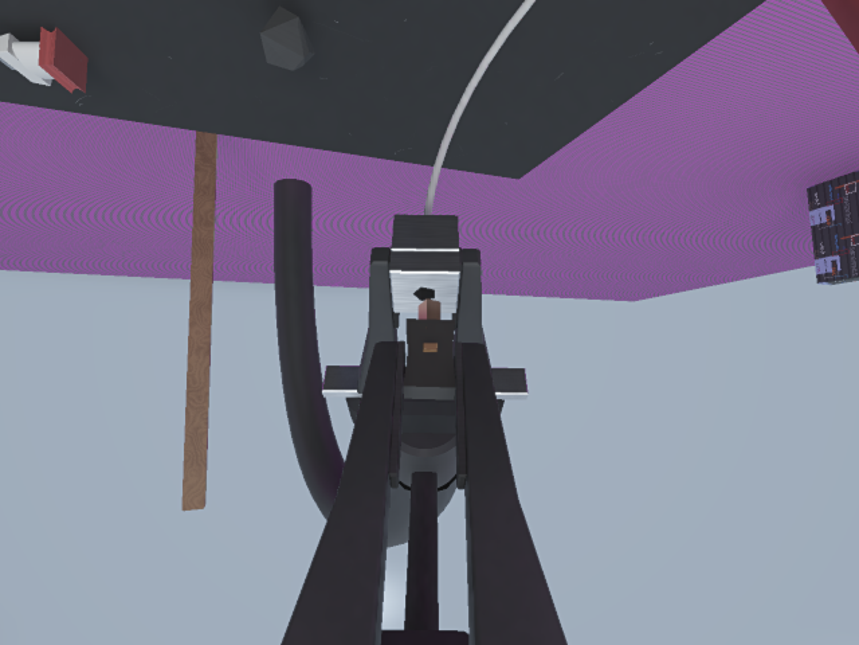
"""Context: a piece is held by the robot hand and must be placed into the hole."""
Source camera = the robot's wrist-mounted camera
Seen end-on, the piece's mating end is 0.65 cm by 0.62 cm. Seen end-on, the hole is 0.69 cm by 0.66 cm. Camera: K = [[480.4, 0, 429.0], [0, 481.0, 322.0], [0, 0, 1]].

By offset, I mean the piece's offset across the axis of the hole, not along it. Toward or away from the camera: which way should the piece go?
Away from the camera
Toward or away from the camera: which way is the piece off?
Toward the camera
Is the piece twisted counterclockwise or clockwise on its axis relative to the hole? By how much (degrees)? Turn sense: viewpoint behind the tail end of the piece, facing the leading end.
clockwise, 2 degrees
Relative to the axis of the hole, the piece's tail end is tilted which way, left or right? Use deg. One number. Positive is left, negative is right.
0
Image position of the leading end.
(430, 305)
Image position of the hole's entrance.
(424, 294)
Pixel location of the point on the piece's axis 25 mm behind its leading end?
(429, 385)
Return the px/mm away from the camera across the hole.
2.1
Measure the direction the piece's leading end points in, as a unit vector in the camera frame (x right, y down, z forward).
[0.01, -0.82, 0.57]
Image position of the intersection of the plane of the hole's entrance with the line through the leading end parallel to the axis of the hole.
(430, 286)
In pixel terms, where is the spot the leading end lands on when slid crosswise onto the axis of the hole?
(424, 312)
